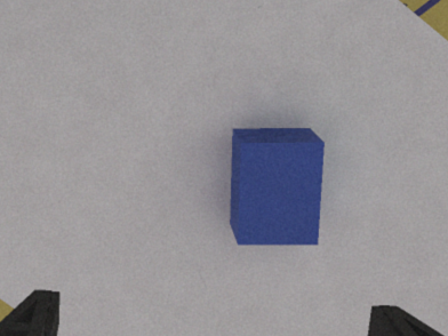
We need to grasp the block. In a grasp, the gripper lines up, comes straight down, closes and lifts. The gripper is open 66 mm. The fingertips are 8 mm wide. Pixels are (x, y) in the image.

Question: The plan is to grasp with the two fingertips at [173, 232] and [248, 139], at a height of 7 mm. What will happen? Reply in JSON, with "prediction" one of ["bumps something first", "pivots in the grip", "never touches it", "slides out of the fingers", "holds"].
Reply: {"prediction": "bumps something first"}
